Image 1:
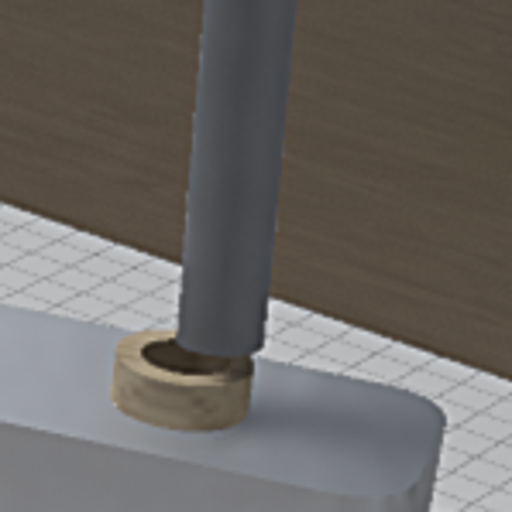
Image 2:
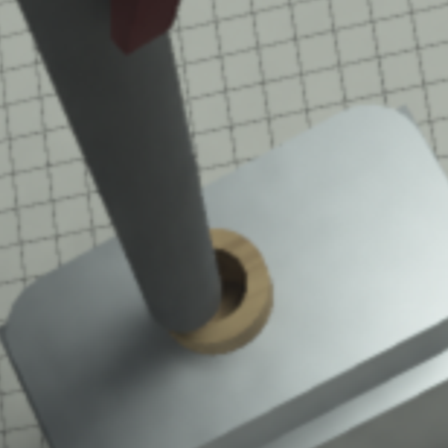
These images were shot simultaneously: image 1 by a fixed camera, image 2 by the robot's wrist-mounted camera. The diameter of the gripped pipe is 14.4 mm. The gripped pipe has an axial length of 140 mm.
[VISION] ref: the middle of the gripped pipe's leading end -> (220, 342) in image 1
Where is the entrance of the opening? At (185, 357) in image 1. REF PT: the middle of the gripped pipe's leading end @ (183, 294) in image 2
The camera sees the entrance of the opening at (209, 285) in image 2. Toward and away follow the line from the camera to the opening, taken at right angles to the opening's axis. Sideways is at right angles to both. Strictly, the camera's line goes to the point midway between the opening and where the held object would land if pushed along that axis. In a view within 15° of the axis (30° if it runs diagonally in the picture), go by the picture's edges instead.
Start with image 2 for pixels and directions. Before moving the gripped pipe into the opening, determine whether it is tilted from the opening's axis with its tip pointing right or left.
Left
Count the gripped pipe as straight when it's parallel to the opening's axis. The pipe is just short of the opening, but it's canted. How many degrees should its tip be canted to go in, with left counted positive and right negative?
-4°
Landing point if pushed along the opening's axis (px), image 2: (186, 300)
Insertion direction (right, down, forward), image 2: [0.21, 0.15, 0.97]
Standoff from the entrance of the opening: 3.6 mm
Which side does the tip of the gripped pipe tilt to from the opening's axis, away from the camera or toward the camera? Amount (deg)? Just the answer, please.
4 degrees away
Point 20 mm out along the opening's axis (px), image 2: (190, 248)
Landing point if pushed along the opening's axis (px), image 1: (217, 362)
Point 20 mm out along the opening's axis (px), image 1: (202, 244)
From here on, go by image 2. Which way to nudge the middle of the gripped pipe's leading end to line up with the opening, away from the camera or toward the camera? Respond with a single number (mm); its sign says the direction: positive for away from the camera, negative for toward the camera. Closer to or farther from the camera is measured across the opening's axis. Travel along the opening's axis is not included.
0.4
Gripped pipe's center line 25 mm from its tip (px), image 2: (170, 252)
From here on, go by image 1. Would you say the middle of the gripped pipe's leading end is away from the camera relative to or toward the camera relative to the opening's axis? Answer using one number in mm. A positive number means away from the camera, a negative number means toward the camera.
-0.3
